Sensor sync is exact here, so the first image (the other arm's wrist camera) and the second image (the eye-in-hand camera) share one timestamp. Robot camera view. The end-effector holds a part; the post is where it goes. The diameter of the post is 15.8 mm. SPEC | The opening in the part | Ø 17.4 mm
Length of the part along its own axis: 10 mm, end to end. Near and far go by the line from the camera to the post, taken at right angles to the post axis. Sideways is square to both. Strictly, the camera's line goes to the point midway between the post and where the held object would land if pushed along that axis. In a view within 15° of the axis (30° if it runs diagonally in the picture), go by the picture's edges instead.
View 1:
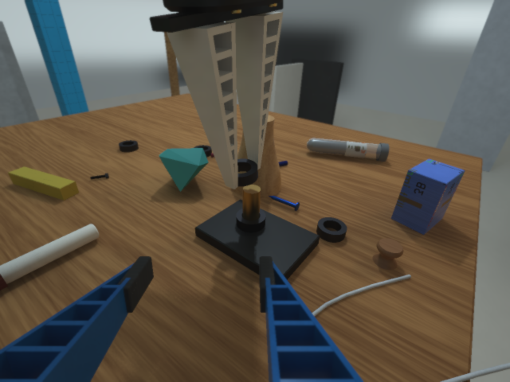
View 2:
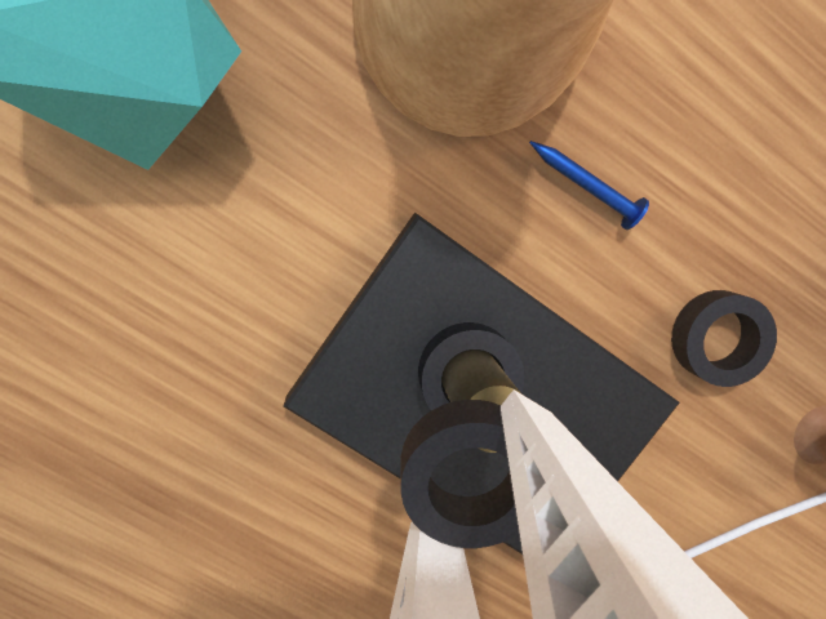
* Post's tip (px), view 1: (251, 188)
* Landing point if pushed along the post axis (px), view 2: (458, 435)
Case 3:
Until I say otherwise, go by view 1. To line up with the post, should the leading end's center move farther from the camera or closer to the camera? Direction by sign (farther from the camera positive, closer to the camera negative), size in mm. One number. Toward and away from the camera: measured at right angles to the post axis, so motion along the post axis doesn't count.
3
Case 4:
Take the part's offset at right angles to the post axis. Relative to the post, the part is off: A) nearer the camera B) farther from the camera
A
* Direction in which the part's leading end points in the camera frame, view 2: [-0.01, -0.32, 0.95]
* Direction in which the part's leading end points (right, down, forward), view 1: [0.05, 0.79, 0.61]
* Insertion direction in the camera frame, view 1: [-0.03, 0.86, 0.51]
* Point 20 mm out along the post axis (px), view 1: (252, 168)
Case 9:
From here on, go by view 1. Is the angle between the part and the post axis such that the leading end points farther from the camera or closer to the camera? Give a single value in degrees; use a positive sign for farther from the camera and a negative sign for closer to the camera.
7
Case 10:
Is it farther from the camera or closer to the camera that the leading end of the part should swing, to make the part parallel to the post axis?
Closer
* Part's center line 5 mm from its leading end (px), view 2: (471, 474)
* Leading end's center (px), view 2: (468, 460)
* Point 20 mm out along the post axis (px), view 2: (519, 457)
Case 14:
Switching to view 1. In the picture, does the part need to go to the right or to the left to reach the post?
It needs to go to the right.
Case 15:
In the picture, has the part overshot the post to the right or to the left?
It has overshot to the left.
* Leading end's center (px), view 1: (241, 177)
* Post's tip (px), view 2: (496, 419)
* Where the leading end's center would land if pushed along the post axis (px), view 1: (241, 190)
